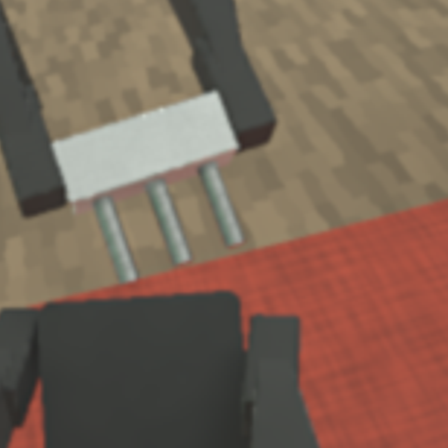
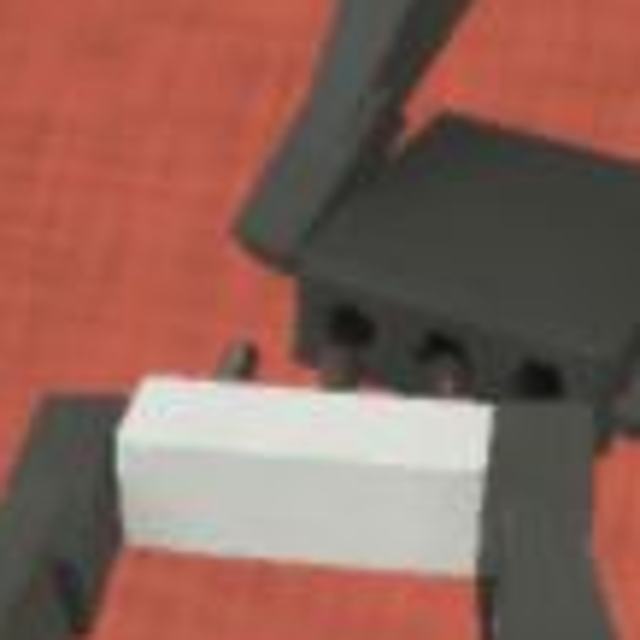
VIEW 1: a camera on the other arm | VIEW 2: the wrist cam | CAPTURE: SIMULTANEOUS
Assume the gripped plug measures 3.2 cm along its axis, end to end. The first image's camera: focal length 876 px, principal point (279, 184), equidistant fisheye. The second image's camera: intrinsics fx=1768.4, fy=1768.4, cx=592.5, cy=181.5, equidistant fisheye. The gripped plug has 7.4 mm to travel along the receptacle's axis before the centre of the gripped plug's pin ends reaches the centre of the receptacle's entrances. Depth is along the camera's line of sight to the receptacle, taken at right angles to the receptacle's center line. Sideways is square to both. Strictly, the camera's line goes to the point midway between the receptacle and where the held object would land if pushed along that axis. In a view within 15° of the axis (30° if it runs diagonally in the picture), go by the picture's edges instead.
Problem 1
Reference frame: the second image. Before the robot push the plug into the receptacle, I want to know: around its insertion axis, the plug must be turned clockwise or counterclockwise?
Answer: Clockwise
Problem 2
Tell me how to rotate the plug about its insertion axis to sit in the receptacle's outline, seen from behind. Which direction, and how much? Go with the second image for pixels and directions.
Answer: Clockwise, 4.6 degrees
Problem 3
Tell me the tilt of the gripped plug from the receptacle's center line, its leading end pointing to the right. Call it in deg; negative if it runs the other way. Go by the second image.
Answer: -11.2
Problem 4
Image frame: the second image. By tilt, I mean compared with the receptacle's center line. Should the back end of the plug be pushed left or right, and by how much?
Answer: Left, 11.2°
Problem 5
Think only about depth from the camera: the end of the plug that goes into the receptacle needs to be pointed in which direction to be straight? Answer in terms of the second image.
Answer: Toward the camera
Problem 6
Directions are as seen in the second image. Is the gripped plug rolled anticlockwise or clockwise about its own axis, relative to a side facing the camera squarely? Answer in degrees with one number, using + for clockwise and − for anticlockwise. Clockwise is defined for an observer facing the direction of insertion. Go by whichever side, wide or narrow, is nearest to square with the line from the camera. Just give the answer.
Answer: -15.2
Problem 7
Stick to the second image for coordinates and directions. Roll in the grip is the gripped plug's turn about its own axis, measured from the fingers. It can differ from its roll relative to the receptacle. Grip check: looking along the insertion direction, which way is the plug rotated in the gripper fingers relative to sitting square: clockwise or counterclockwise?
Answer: Clockwise
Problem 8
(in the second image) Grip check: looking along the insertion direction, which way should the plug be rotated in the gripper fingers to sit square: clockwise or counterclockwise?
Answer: Counterclockwise
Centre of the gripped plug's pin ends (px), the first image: (183, 263)
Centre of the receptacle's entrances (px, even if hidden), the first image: (142, 301)
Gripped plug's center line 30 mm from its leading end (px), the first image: (137, 134)
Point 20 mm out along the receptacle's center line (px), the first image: (137, 210)
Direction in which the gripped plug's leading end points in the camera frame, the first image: [0.36, 0.92, -0.17]
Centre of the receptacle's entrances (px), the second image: (440, 360)
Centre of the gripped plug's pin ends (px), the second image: (343, 364)
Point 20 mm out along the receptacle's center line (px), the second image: (371, 448)
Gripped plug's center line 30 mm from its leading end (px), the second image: (301, 499)
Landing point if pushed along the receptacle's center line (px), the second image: (369, 334)
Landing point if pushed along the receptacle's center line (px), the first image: (186, 298)
